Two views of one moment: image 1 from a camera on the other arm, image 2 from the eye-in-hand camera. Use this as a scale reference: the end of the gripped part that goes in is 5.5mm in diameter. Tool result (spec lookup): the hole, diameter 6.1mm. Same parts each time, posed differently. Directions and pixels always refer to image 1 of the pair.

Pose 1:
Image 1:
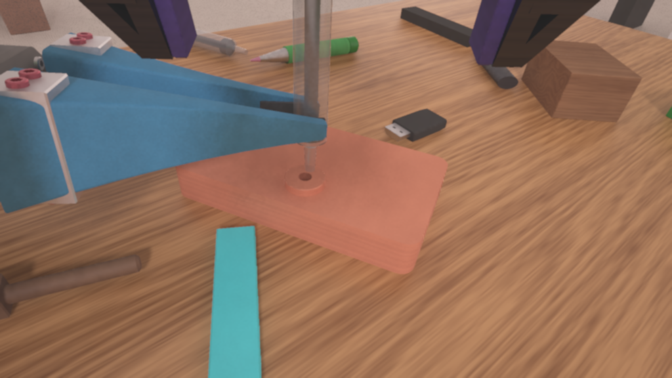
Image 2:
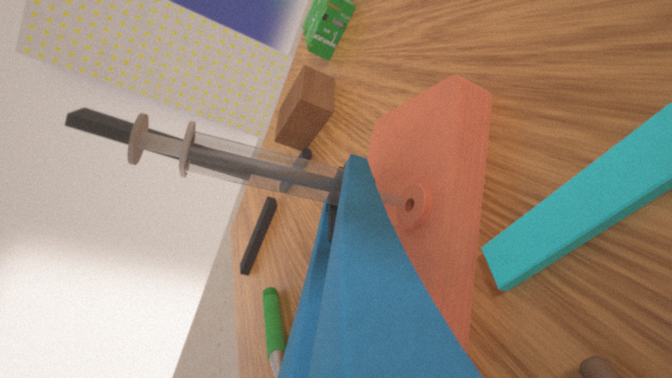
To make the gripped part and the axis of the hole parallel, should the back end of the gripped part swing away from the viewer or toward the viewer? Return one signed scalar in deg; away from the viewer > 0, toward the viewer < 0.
-6

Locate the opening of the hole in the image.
(305, 176)

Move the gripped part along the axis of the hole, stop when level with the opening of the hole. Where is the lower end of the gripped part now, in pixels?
(309, 174)

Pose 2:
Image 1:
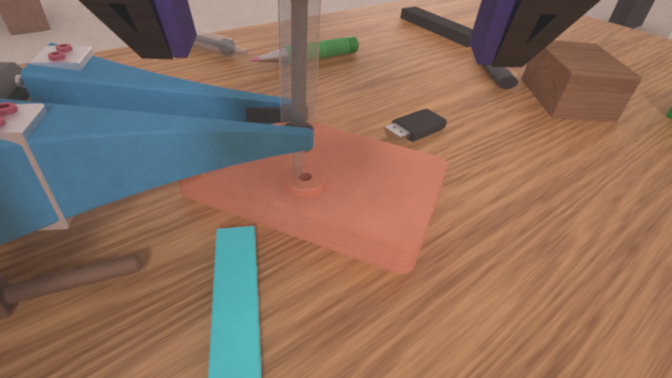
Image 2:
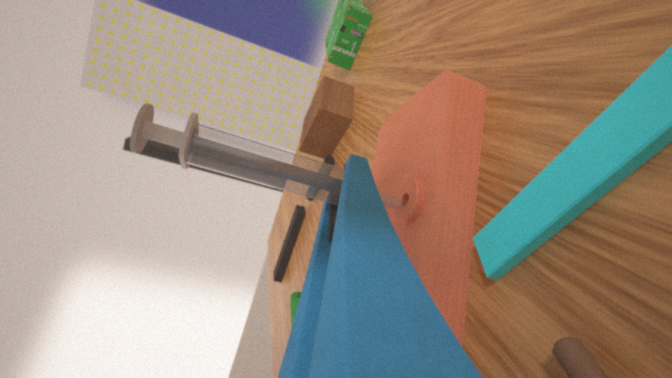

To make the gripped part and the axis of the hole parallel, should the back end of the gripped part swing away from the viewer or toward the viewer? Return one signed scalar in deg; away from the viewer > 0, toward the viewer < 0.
1

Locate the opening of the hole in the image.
(305, 176)

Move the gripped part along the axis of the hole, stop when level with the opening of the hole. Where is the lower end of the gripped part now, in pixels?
(297, 176)

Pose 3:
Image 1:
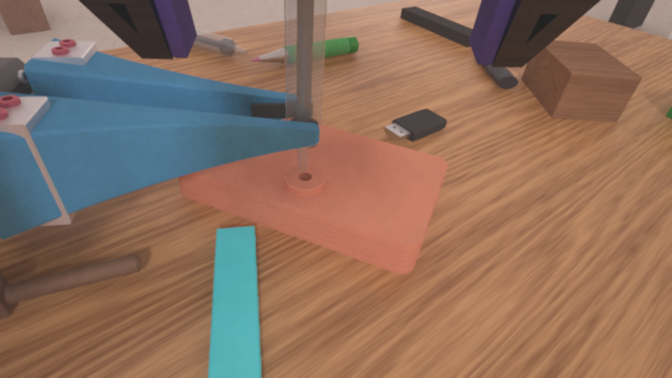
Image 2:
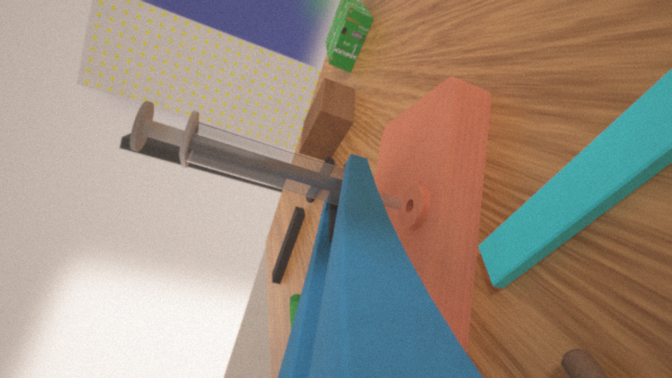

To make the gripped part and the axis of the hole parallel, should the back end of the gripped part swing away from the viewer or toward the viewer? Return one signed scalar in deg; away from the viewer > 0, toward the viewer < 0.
1

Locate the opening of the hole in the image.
(305, 176)

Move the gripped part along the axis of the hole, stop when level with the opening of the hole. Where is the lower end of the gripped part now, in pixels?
(302, 176)

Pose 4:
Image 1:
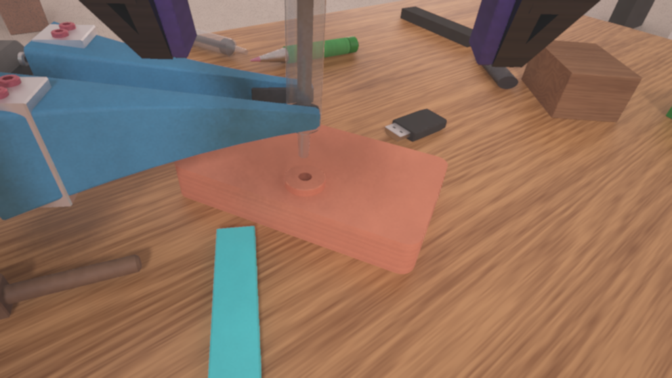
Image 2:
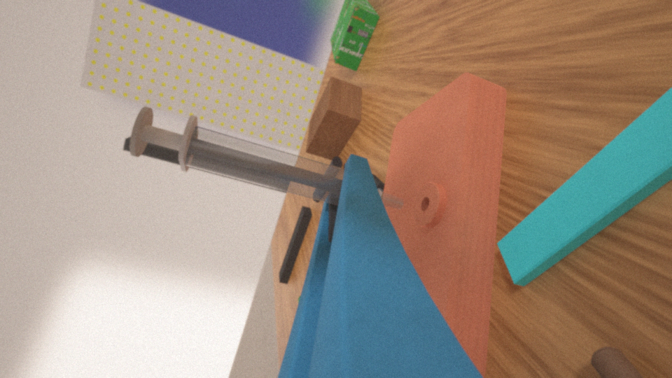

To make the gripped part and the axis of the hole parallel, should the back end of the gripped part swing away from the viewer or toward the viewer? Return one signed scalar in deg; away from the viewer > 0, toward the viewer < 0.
0

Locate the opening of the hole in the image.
(305, 176)

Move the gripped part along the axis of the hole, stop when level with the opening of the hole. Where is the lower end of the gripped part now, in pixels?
(303, 172)

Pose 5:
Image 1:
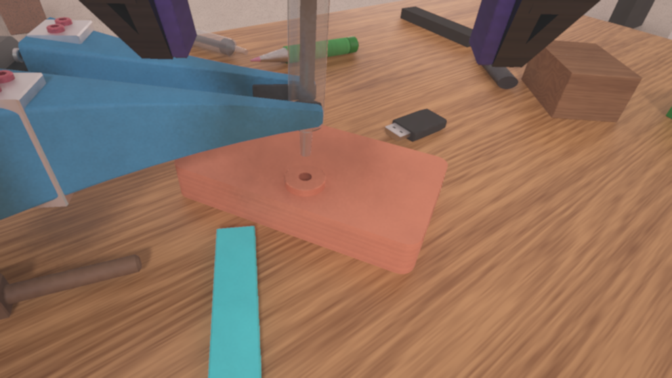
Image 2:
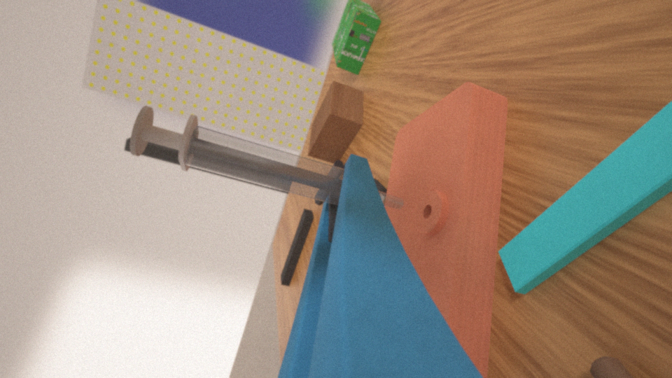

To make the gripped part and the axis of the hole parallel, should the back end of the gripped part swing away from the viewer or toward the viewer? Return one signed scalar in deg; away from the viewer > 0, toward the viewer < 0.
0

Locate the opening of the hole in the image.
(305, 176)

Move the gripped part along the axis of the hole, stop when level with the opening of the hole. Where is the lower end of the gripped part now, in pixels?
(305, 176)

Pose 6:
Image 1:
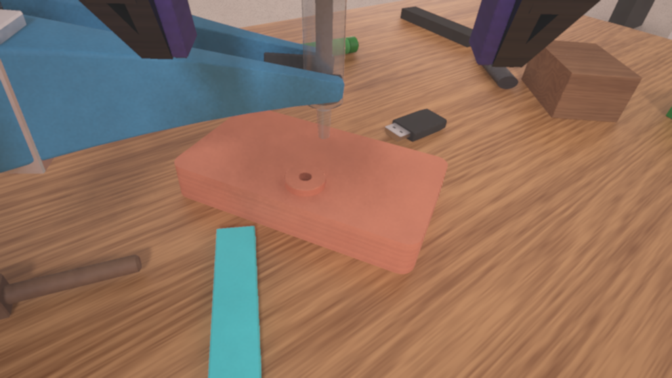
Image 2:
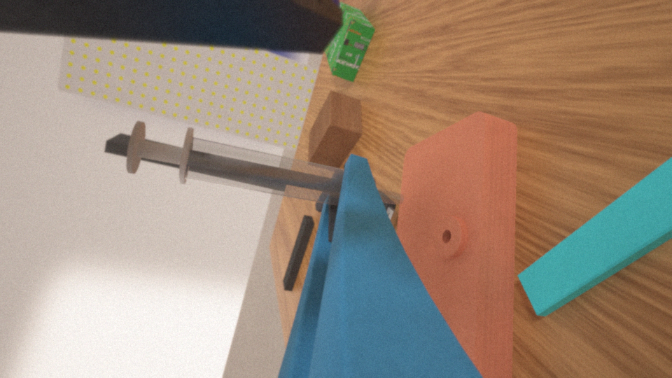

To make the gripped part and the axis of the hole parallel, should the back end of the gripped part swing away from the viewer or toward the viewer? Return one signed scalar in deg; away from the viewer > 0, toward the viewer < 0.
0

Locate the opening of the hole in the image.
(305, 176)

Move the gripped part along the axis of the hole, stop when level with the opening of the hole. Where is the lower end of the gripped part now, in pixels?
(321, 189)
